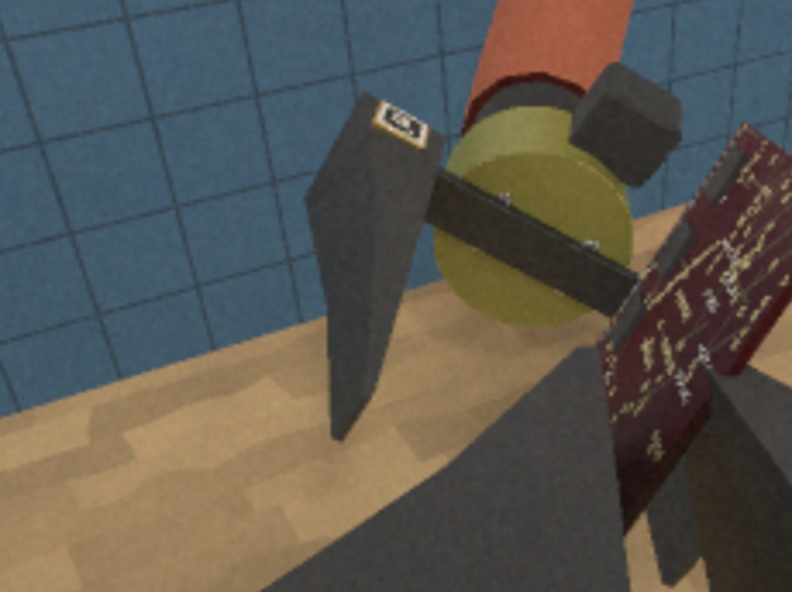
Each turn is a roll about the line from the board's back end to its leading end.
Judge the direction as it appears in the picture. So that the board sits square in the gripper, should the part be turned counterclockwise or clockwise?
Counterclockwise

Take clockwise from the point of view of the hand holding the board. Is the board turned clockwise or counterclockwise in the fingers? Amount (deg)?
32.0° clockwise

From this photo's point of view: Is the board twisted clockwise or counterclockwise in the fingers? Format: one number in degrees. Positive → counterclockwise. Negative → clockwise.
-32.0

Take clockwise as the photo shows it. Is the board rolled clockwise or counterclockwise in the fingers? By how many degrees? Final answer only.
32.0° clockwise
